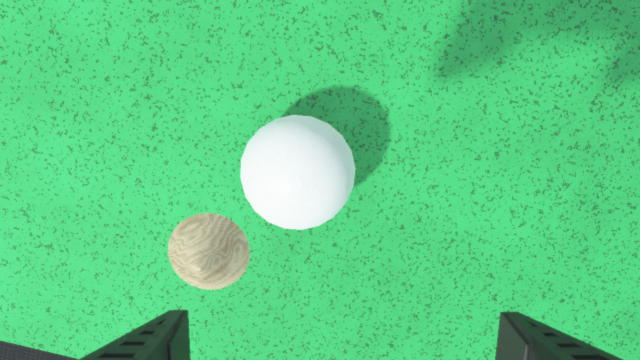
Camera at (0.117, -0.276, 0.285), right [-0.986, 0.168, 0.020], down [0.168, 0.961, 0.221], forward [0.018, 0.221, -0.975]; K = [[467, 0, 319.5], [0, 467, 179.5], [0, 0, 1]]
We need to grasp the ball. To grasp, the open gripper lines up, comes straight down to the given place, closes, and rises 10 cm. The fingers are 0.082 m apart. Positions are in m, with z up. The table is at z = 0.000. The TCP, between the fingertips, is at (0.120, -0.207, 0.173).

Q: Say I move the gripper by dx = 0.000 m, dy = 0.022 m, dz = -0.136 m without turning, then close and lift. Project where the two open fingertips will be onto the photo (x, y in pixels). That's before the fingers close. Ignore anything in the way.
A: (259, 238) and (405, 239)

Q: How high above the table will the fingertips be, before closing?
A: 0.037 m

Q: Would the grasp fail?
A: Yes.

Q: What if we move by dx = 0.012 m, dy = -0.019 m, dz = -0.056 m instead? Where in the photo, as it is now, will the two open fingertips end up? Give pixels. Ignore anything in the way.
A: (185, 213) and (404, 216)

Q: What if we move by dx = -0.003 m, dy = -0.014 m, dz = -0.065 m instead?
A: (231, 211) and (438, 213)
